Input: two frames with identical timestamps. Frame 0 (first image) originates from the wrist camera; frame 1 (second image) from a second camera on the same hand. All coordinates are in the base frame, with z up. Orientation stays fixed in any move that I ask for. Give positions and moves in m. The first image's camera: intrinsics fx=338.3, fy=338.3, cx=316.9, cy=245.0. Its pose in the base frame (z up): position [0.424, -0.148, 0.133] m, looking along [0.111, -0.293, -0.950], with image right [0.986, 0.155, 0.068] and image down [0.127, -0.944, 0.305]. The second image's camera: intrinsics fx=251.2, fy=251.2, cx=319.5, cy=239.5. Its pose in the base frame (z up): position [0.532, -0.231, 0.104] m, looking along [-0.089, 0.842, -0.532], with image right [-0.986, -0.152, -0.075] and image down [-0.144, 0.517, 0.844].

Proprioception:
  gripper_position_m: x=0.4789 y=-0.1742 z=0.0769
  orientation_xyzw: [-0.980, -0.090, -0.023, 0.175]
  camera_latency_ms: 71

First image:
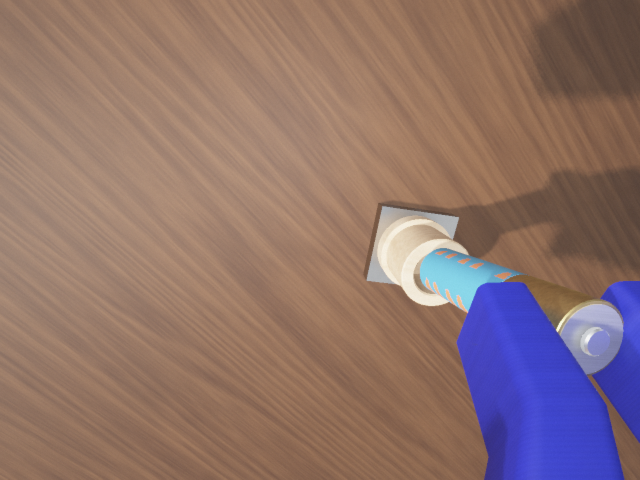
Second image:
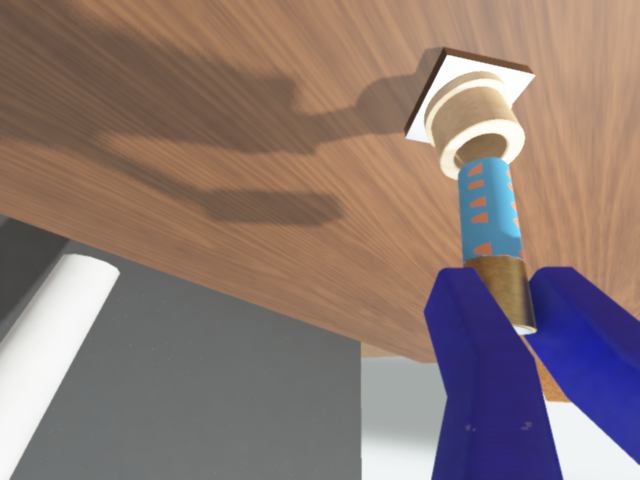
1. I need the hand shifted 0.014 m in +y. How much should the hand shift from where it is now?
x=0.0000 y=0.0140 z=0.0000

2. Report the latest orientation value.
[-0.980, -0.090, -0.023, 0.175]
